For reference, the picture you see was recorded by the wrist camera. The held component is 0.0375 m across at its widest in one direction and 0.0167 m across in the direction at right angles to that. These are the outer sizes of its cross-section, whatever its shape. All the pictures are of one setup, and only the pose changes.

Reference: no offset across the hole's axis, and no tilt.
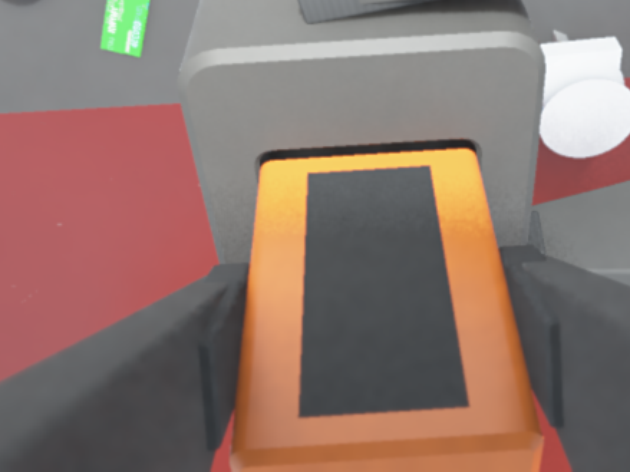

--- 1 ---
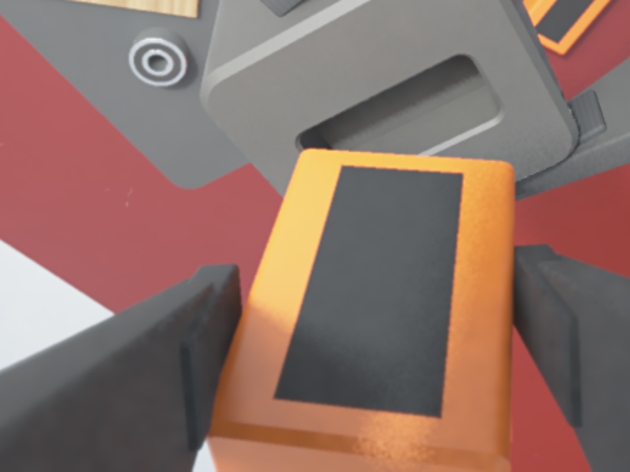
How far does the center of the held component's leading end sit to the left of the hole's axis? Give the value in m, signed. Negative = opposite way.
0.0000
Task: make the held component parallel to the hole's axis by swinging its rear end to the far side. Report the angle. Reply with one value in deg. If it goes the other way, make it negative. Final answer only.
2
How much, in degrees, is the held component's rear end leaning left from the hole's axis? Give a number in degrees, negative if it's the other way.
12
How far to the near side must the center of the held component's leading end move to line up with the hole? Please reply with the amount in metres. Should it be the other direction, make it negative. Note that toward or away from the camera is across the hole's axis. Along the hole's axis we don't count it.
0.0000
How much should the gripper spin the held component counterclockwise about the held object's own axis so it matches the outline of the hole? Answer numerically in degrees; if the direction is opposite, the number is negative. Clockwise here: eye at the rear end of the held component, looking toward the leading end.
28

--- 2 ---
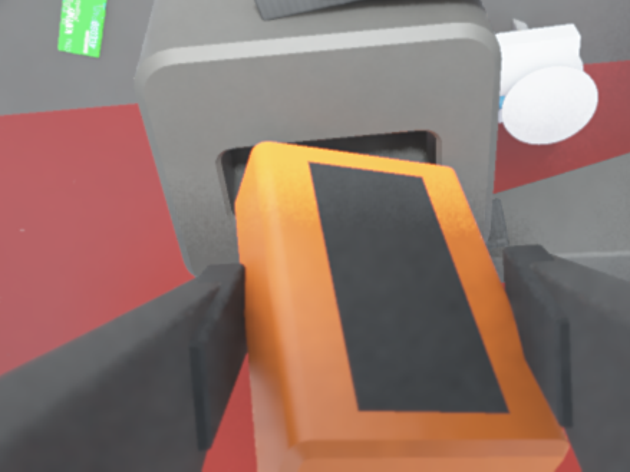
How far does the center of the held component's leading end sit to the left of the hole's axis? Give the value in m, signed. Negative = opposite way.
-0.0024
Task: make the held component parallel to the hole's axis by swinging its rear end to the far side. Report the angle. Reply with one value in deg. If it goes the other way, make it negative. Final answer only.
-1
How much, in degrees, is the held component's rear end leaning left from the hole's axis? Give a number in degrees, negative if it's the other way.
-6
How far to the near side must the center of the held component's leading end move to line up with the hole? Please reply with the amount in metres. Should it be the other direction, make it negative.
0.0000
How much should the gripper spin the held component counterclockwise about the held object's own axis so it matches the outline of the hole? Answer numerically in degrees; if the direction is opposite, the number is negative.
22

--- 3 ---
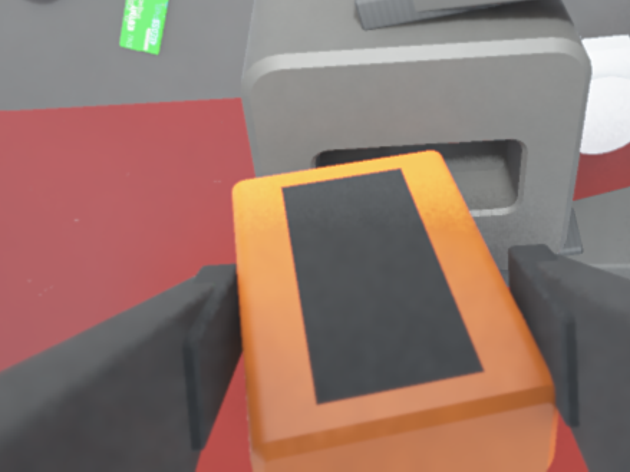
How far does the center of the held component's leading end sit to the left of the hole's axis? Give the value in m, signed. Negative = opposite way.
0.0147
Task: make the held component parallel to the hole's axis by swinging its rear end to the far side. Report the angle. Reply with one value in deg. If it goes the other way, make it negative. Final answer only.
6
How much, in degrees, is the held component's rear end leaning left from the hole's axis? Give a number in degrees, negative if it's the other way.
-9
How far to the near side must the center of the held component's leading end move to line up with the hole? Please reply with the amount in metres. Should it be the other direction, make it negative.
-0.0022
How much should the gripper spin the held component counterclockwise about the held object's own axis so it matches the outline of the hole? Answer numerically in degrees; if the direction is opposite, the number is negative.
0

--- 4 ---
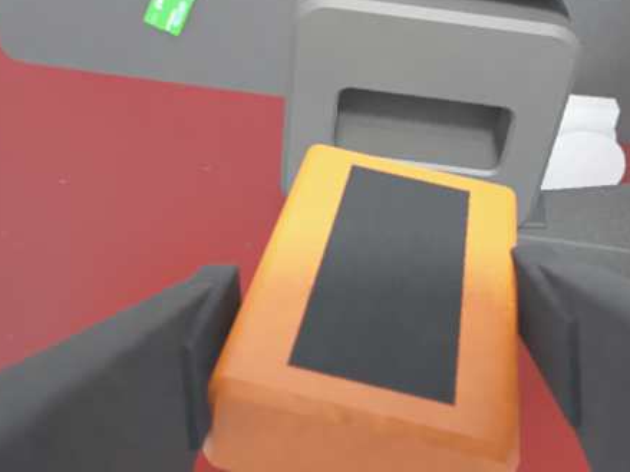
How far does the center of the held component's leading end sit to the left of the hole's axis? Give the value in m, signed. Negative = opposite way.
0.0031
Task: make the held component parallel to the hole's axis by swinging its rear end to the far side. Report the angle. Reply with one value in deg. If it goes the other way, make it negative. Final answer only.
4
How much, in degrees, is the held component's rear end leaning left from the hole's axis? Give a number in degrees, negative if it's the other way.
6
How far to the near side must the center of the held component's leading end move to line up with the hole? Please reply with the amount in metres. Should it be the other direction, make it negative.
-0.0075
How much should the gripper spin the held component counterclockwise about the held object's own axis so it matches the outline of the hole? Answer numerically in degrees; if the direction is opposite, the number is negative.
2

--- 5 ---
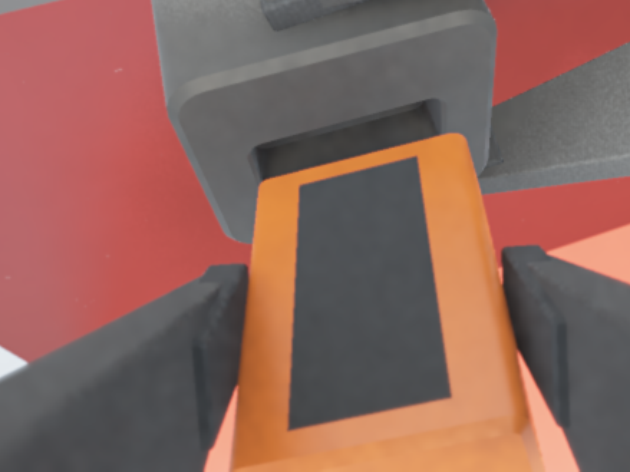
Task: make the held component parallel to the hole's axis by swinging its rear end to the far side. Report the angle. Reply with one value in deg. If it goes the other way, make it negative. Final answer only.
17
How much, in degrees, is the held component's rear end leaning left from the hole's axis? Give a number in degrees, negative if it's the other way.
10
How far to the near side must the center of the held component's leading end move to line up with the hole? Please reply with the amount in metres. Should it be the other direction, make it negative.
-0.0083
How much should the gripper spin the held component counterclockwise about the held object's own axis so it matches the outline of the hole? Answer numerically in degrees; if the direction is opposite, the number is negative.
-9

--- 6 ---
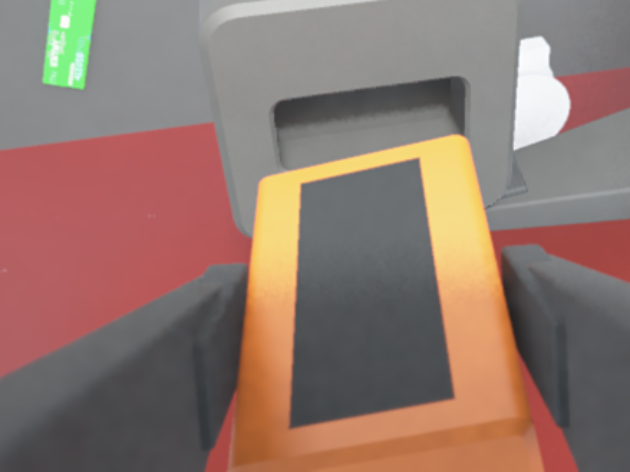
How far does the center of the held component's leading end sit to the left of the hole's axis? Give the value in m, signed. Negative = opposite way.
0.0036
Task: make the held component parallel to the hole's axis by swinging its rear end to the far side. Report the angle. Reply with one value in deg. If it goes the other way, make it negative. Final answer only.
-1
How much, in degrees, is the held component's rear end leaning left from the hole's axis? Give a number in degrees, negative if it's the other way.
8
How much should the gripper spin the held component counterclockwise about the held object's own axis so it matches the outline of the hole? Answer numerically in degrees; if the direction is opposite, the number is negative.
-12

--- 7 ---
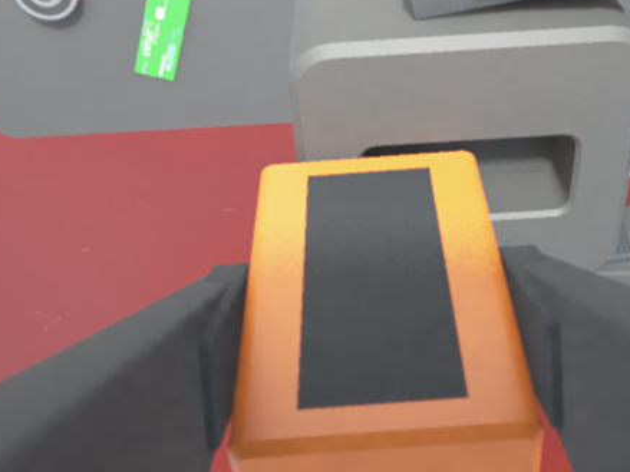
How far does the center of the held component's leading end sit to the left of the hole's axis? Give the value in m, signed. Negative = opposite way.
0.0178
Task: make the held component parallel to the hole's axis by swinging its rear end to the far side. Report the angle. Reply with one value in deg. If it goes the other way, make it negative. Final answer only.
0
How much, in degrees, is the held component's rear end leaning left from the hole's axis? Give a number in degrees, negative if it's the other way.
0
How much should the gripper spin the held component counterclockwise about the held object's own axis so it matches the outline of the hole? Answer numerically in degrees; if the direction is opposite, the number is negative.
-1
